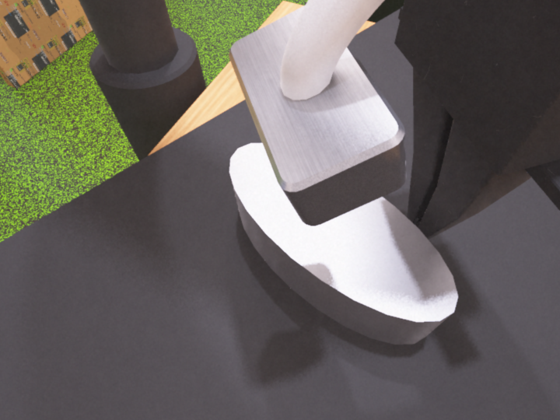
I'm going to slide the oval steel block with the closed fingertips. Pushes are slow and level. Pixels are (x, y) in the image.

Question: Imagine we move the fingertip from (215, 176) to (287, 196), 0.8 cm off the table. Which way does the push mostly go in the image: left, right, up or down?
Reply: right

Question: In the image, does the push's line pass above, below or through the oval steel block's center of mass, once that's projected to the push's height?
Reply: Above it

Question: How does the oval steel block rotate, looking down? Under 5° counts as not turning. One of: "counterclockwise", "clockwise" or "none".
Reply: clockwise
